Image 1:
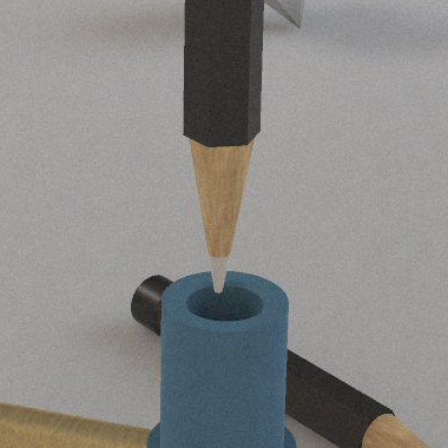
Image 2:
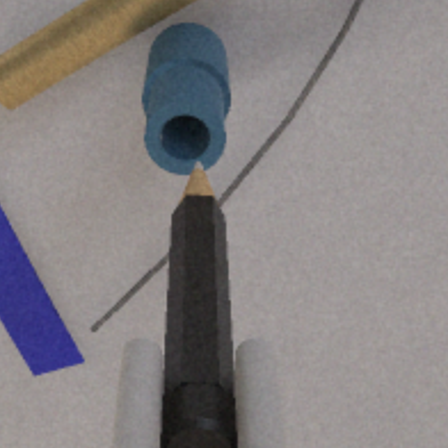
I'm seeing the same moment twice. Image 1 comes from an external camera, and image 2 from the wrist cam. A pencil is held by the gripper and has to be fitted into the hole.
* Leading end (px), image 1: [218, 291]
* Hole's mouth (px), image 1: [224, 300]
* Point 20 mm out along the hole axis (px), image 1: [227, 176]
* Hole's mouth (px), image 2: [185, 139]
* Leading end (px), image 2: [198, 163]
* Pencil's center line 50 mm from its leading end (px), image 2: [198, 285]
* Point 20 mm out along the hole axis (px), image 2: [184, 177]
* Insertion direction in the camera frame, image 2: [0.00, -0.46, 0.89]
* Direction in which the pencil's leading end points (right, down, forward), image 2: [0.00, -0.46, 0.89]
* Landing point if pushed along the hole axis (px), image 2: [198, 155]
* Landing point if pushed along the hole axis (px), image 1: [217, 316]
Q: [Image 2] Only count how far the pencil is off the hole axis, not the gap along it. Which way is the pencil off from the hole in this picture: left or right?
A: right
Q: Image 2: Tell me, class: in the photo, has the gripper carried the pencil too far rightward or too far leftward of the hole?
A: It has carried it too far rightward.
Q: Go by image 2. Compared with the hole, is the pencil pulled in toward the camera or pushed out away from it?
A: Pushed out
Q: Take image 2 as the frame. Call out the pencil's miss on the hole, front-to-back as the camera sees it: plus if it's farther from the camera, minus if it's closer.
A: +4.1 mm
